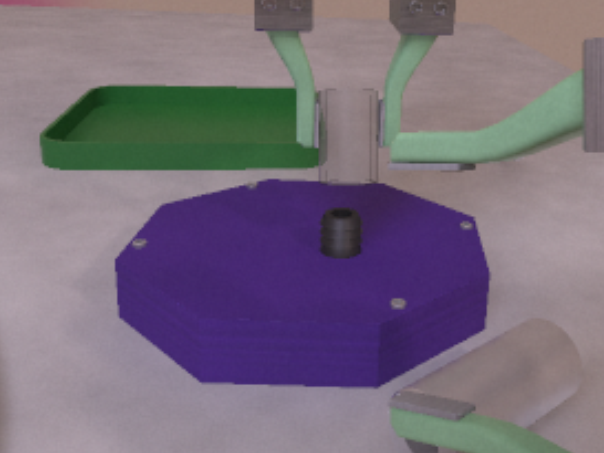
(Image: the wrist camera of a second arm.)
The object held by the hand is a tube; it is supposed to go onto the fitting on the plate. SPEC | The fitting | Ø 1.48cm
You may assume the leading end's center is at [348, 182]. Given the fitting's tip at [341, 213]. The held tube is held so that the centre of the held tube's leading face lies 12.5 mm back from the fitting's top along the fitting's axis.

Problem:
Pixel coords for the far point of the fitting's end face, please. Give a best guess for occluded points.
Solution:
[341, 207]
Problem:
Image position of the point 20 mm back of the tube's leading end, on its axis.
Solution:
[348, 122]
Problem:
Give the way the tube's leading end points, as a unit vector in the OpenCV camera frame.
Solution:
[0.00, 1.00, 0.06]
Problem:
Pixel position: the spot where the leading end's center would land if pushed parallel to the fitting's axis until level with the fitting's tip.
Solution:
[347, 217]
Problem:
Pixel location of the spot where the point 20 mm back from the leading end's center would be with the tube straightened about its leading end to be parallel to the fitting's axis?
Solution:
[350, 124]
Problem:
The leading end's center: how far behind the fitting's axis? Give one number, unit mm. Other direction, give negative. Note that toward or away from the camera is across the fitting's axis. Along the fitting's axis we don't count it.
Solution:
-3
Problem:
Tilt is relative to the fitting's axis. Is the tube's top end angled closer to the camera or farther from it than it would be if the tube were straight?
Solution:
It's angled farther from the camera.
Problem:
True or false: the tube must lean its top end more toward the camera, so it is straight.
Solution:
True
